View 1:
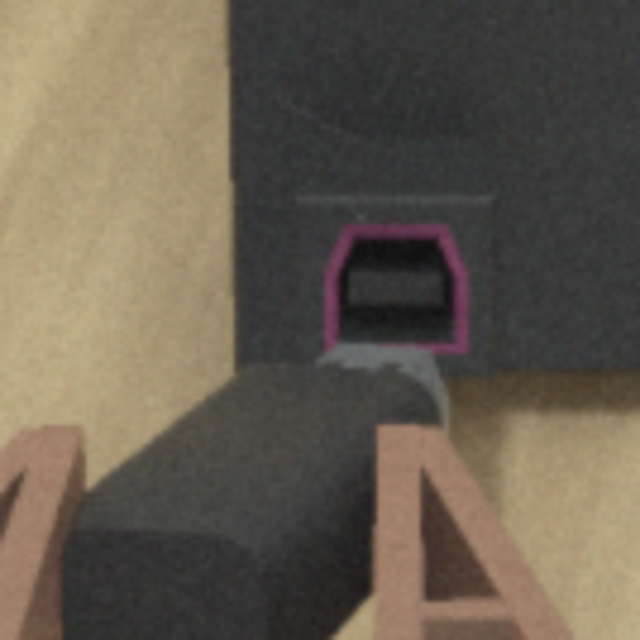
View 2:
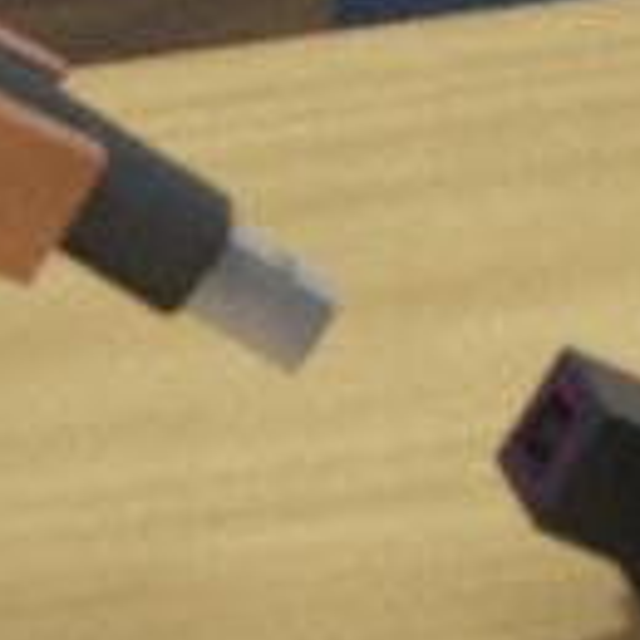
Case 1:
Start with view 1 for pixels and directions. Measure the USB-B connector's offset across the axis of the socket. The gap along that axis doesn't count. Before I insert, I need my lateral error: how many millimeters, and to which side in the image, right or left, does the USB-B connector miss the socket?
0.6 mm, left
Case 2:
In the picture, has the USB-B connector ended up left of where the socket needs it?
Yes
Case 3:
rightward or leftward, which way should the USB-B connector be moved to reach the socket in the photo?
rightward
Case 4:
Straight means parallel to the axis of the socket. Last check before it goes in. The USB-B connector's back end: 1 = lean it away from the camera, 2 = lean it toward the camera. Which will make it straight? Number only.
1
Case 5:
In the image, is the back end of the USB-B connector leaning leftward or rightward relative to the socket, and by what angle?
Leftward, 14°
